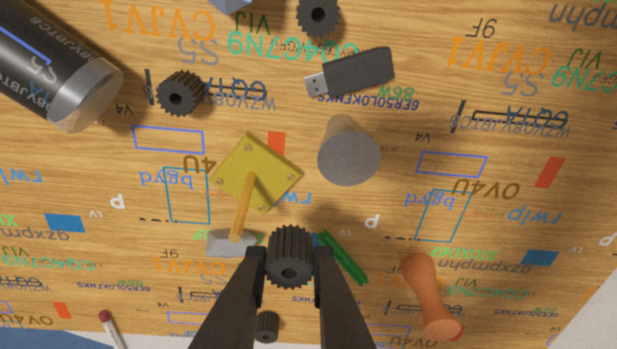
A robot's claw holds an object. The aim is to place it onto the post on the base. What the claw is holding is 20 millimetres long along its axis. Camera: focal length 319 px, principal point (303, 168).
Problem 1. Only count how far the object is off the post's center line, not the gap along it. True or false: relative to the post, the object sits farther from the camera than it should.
False
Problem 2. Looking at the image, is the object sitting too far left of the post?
No
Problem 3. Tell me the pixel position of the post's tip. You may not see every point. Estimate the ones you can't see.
(234, 238)
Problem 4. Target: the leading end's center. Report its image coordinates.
(290, 240)
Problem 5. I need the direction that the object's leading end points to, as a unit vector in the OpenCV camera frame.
[0.00, -0.51, 0.86]
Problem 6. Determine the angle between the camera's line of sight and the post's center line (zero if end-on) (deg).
45 degrees
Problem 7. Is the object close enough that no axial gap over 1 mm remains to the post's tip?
No
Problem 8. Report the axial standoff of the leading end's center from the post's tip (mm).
4 mm
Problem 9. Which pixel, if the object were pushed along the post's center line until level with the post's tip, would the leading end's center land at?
(290, 235)
